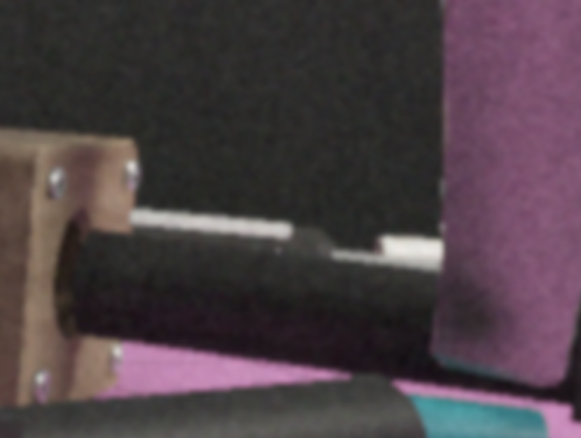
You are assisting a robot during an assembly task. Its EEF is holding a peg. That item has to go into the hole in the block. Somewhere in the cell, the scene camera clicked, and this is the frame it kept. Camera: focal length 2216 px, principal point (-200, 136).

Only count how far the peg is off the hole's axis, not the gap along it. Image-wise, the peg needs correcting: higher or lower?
Higher
